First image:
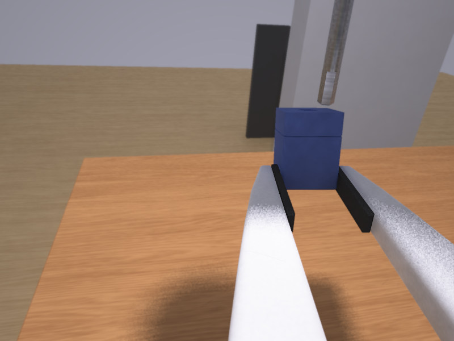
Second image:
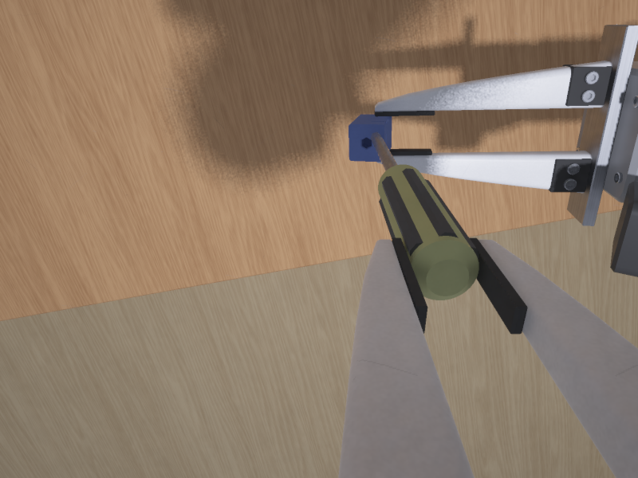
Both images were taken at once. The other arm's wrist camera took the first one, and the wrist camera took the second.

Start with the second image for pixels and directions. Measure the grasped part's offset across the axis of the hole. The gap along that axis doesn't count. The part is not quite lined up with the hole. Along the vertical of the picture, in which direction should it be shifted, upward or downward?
Downward
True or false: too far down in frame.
False
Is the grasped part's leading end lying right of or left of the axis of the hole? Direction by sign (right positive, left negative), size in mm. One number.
5
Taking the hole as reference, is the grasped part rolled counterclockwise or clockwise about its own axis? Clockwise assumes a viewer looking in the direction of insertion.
Clockwise
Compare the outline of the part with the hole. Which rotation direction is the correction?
Counterclockwise
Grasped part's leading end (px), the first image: x=325, y=103
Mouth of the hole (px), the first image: x=307, y=110
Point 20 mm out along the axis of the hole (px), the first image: x=312, y=43
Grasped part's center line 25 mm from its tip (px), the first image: x=342, y=12
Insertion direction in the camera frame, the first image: [-0.01, 0.97, 0.26]
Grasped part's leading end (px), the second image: x=375, y=136
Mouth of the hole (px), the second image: x=366, y=143
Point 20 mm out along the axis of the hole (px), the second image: x=357, y=154
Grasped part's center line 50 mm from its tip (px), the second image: x=391, y=168
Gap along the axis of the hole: 3 mm
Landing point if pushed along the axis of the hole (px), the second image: x=376, y=135
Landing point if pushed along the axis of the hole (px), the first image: x=324, y=111
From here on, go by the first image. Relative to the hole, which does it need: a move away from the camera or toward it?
away
